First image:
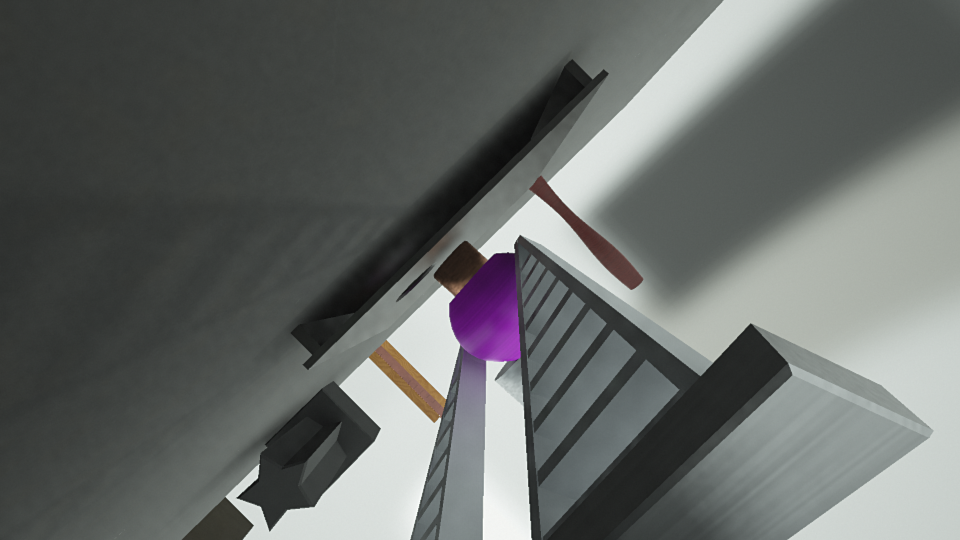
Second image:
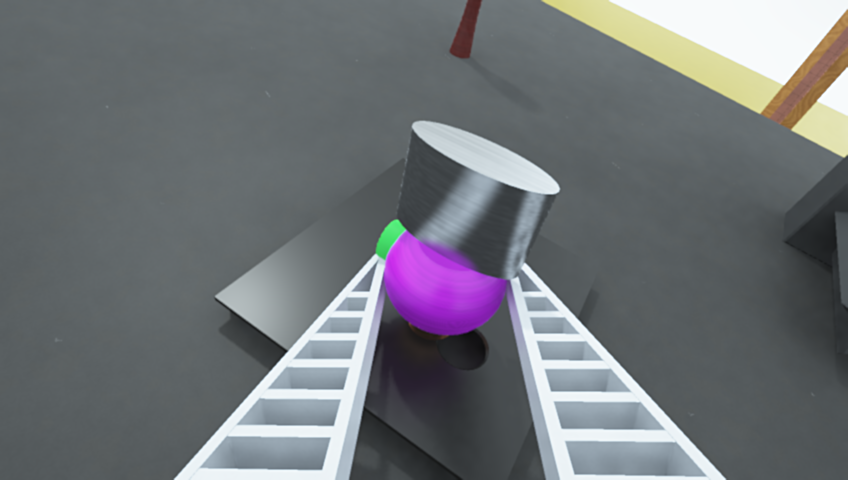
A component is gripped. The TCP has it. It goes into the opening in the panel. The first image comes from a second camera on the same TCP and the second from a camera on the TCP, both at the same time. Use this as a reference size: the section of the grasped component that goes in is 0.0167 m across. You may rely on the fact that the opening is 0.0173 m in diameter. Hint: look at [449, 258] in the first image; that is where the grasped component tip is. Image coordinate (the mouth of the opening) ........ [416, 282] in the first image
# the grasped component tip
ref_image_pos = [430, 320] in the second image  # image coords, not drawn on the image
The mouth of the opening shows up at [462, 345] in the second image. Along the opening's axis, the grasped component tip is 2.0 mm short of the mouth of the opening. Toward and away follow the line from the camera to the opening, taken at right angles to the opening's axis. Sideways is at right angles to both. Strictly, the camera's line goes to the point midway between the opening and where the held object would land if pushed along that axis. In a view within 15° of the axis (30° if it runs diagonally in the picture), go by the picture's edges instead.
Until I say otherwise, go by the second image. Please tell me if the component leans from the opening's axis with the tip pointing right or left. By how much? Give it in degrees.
Right, 3°
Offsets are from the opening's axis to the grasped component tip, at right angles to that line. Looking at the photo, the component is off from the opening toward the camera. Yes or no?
No
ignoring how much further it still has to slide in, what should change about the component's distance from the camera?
make it closer
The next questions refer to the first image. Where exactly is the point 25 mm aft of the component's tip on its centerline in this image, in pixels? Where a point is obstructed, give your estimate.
[504, 308]
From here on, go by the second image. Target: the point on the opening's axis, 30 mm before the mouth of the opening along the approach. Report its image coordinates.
[491, 291]
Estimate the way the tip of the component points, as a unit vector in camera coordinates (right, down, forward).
[-0.18, 0.71, 0.68]
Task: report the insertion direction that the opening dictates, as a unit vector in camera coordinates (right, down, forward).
[-0.22, 0.69, 0.69]
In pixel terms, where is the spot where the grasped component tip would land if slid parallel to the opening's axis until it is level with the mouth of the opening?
[429, 324]
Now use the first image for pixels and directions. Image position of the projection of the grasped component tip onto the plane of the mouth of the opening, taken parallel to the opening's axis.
[444, 253]
